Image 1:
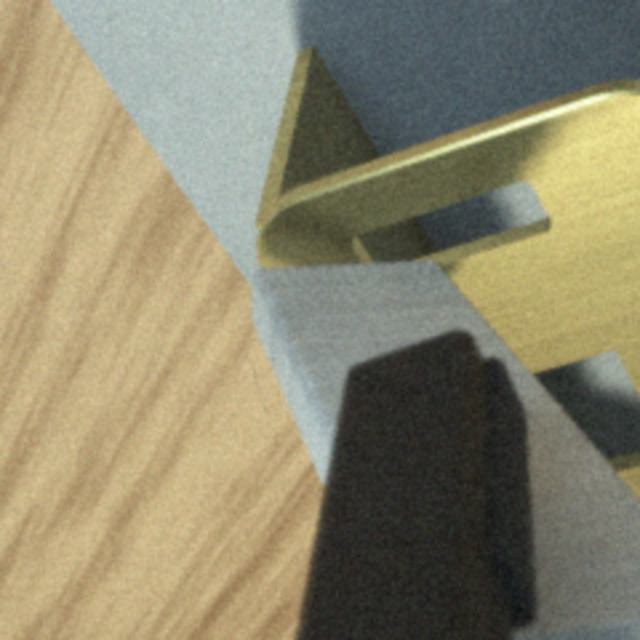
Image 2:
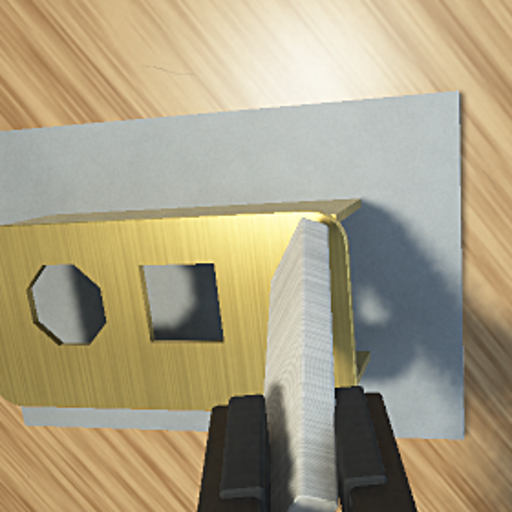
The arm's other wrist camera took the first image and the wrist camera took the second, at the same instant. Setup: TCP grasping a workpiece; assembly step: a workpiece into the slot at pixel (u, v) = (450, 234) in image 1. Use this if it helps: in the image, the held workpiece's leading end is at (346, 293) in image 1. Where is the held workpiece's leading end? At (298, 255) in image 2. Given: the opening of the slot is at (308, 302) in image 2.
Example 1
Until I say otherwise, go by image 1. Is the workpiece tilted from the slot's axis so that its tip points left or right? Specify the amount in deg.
16° left
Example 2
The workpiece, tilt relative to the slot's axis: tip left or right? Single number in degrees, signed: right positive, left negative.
-16
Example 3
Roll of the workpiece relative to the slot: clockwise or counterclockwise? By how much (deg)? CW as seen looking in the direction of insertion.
30° clockwise
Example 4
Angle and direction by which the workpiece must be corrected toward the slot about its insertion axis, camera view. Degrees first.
30° counterclockwise
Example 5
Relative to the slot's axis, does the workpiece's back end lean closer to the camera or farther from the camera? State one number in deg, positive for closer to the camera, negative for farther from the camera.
24
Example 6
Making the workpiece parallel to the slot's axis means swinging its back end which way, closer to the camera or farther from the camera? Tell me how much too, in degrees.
24° farther
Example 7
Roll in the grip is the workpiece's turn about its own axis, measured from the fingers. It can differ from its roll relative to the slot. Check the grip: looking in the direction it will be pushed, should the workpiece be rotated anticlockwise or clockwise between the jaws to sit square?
It should be rotated anticlockwise between the jaws.
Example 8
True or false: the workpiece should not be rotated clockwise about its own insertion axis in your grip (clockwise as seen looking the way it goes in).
True
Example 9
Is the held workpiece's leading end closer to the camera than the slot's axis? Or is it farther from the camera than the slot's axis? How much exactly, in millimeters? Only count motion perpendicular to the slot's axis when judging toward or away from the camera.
8 mm farther
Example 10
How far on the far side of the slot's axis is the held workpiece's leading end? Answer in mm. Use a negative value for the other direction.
8
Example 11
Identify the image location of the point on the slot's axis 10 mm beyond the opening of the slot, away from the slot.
(446, 283)
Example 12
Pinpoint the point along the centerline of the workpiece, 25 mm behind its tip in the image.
(391, 364)
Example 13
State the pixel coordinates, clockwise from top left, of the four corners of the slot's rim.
(347, 238), (528, 179), (555, 229), (377, 285)
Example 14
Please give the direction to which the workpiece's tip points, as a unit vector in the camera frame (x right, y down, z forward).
[-0.30, -0.32, 0.90]
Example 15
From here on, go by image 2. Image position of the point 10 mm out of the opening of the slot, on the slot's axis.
(299, 311)
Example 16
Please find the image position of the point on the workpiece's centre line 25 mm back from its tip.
(297, 312)
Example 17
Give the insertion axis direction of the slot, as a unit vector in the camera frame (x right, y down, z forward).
[0.22, -0.30, 0.93]
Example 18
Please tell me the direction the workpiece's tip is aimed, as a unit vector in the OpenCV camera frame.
[-0.03, -0.68, 0.73]
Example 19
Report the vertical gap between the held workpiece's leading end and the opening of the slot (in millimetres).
5
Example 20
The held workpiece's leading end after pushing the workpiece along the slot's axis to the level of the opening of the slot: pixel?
(302, 251)
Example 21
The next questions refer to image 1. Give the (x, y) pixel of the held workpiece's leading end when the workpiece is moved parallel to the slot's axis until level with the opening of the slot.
(350, 268)
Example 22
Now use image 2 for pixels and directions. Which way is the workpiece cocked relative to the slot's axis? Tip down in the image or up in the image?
up
